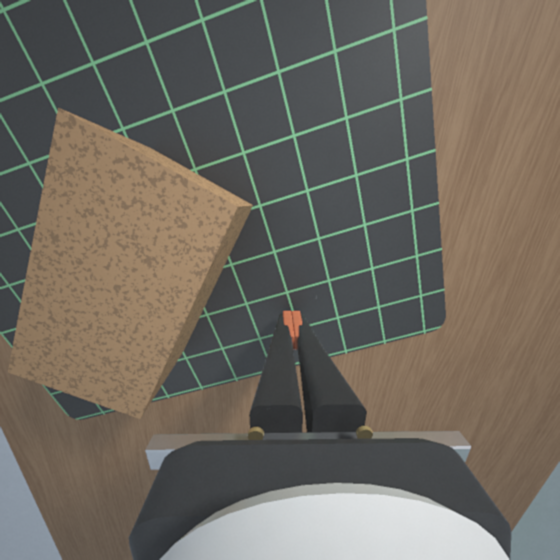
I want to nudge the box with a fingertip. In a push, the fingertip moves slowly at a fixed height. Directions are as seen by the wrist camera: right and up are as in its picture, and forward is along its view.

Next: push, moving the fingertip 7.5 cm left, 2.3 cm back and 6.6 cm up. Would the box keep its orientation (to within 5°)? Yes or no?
No
